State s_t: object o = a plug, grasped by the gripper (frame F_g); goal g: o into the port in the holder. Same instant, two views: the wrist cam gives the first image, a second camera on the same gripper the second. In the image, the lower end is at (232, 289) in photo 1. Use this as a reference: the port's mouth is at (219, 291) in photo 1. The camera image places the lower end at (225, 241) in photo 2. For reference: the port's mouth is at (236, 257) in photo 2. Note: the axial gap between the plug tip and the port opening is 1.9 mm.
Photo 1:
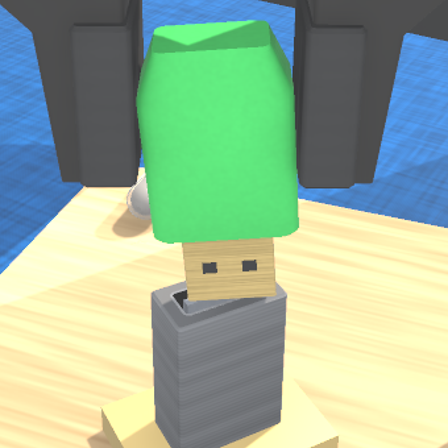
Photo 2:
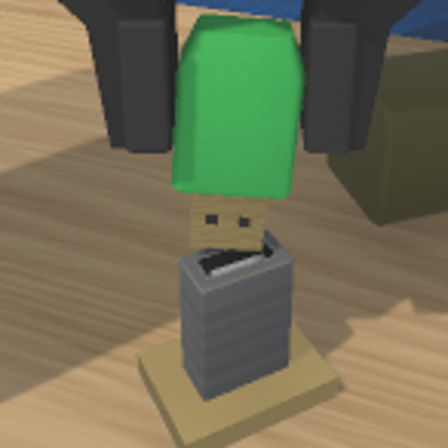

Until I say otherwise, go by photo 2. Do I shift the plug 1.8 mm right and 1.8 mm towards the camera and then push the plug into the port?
No. Tilt the plug's back end 4 degrees left and 2 degrees towards the camera, pivoting on its lower end. Turn it 28 degrees counterclockwise, as seen from its back end. Then make that move, and push it straight in.
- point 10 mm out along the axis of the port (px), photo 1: (219, 232)
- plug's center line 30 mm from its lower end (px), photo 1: (216, 97)
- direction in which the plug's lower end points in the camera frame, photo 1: [0.06, 0.87, 0.48]
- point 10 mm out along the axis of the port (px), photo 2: (236, 208)
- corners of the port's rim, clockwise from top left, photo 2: (196, 260), (261, 238), (276, 254), (208, 278)
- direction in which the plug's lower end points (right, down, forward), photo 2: [-0.09, 0.91, 0.41]
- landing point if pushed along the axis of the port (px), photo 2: (225, 250)
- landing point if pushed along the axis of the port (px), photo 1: (232, 299)
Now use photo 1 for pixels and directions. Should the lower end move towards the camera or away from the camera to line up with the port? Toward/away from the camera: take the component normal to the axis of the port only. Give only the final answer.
away
